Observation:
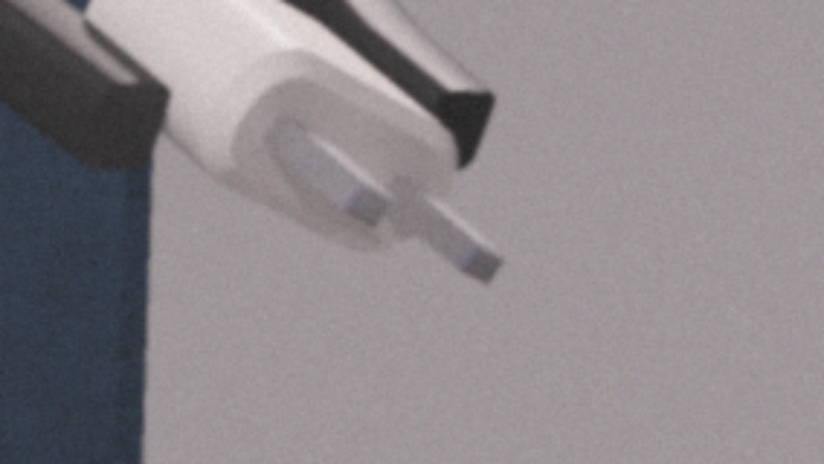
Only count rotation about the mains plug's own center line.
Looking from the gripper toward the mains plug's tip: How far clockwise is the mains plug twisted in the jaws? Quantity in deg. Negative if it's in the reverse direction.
-21
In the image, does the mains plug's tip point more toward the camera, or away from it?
Toward
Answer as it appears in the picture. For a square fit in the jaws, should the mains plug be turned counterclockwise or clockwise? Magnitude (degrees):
21° counterclockwise
